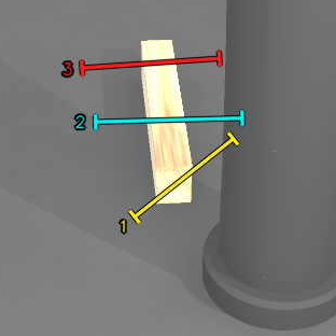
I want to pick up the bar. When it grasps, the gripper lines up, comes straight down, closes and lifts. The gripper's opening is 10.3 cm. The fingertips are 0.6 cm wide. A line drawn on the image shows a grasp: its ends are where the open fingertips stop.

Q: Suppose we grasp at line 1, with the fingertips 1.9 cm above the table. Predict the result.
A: It slips out as the fingers close.
